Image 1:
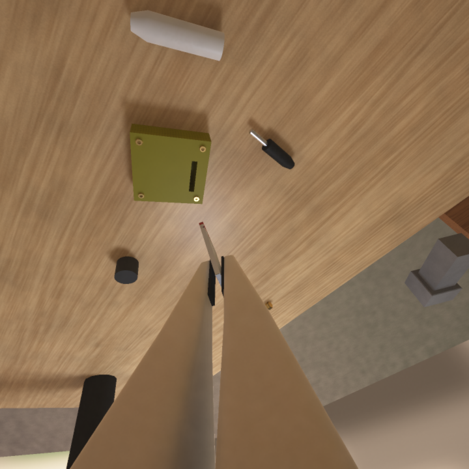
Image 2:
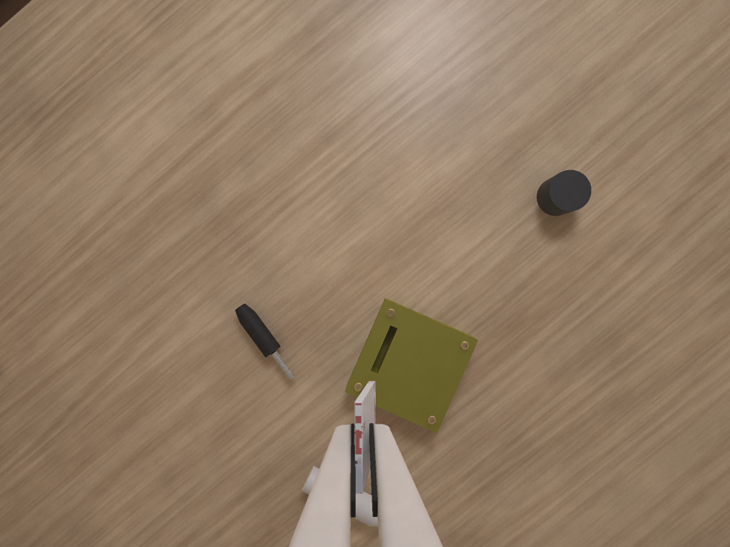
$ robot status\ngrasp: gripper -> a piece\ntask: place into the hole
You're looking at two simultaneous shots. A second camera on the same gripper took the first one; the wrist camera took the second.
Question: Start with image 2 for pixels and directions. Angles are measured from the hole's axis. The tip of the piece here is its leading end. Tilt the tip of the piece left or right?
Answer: Left

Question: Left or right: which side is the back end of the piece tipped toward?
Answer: Left

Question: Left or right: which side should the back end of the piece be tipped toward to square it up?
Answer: Right

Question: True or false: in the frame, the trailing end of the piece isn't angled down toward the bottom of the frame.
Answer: True

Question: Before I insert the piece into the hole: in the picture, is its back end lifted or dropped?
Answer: Lifted

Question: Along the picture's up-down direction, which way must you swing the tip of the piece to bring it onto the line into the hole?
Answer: Upward

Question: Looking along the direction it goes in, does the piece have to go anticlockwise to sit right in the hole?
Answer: No

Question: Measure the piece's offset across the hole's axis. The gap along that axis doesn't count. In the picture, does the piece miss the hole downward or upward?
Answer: It misses downward in the picture.

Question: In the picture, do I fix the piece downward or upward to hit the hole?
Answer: Fix it upward in the picture.

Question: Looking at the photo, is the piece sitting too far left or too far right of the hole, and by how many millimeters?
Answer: Too far left, 4.7 mm
